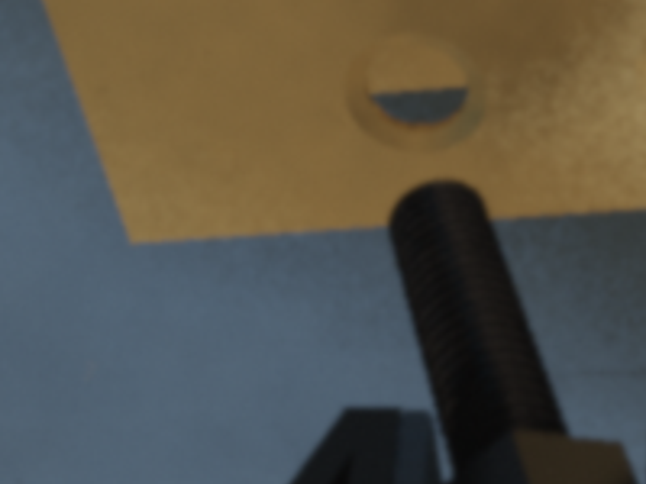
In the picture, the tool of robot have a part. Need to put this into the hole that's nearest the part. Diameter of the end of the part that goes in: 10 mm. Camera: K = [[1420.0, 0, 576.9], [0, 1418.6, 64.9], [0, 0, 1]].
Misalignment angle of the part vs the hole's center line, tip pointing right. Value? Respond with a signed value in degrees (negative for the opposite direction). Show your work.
Tip at [436, 217]
30 mm back along its center line: [507, 441]
If it were straight, that would be at [393, 457]
The difference has a component of 107.9 px right
At about 12.61 px/mm, that's 107.9 / 12.61 = 8.6 mm
Its back end leans asin(8.6 / 30) = 17° that way, so its tip points left
Final answer: -17

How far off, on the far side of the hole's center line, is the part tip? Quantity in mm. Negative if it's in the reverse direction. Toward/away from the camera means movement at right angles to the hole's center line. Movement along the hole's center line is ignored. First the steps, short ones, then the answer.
Tip at [436, 217], hole at [415, 95]
Gap along the axis ≈ 10.8 mm
Pushed straight in, it lands at [448, 151]
Its miss has a component of 49.1 px away from the camera
Scale that way ≈ 7.95 px/mm
Offset = 49.1 / 7.95 = 6.2 mm
Final answer: 6.2

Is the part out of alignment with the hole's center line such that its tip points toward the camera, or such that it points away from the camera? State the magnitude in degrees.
5° away

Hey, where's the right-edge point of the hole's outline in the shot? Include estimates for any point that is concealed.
[466, 105]

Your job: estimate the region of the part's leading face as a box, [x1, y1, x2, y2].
[387, 177, 485, 257]

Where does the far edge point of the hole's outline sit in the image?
[407, 136]

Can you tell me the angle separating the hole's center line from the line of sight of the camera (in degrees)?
35

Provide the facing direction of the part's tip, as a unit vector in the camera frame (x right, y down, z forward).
[-0.27, -0.50, 0.82]
